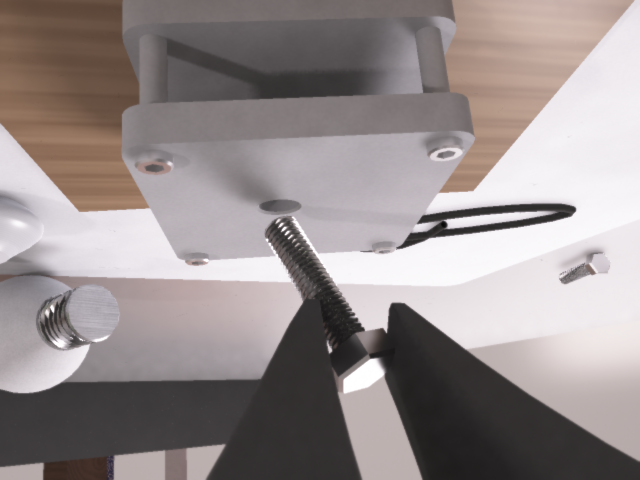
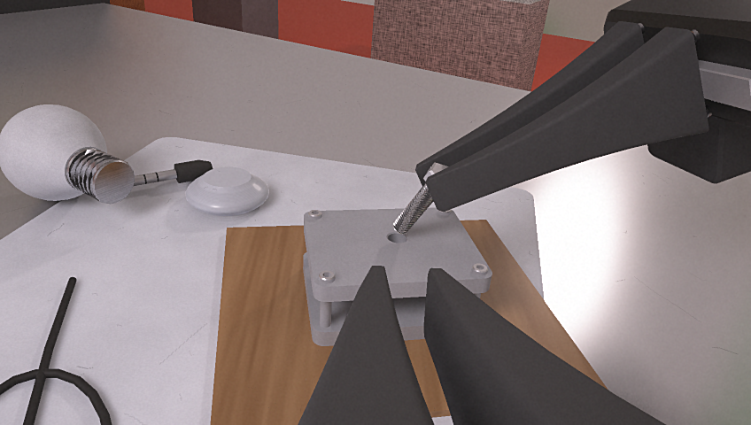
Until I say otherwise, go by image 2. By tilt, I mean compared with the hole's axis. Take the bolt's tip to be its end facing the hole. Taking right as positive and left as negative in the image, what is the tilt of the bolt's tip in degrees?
-25°

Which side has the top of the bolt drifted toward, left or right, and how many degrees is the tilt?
Right, 25°

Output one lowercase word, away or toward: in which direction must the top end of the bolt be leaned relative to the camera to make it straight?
away

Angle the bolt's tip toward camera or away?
toward

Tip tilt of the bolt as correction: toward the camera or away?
As correction, the tip should be tilted 17° toward the camera.
